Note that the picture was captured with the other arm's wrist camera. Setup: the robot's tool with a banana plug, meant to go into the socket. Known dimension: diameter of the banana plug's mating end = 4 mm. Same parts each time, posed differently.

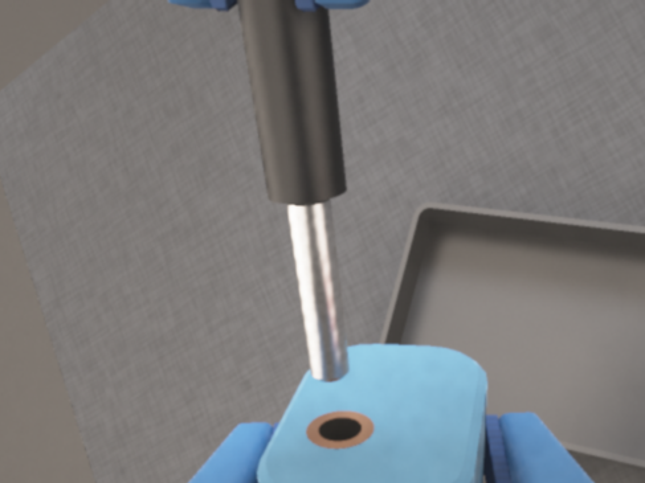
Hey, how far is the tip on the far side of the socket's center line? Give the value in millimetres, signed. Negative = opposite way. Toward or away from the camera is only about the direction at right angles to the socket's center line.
1.2

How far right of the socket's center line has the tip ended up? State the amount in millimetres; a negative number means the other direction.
-0.4
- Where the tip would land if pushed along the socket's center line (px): (335, 423)

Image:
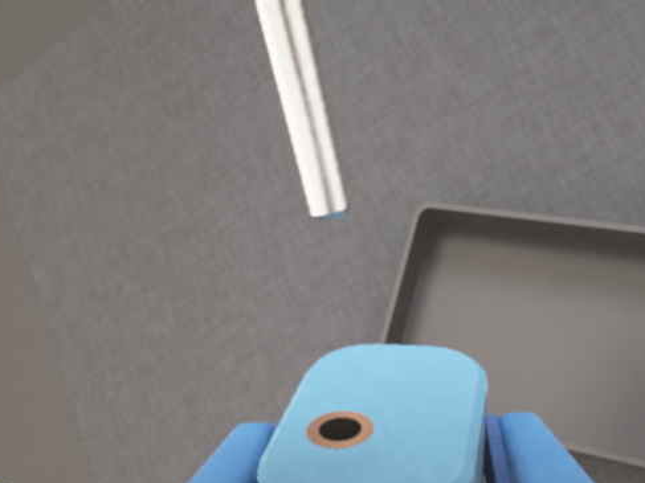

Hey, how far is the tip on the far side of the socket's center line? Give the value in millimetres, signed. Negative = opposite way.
1.8

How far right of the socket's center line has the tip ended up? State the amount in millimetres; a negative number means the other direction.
1.3
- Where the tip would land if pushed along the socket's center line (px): (351, 419)

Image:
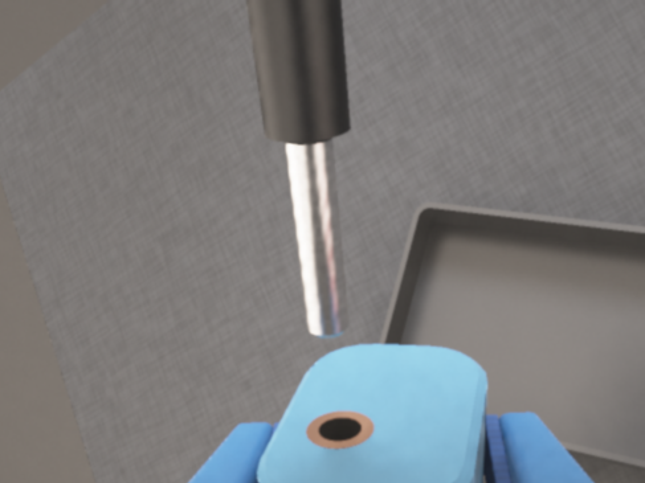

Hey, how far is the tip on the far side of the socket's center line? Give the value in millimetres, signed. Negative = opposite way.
-0.2

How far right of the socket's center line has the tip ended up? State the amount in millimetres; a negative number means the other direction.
-0.1
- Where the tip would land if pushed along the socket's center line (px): (338, 430)
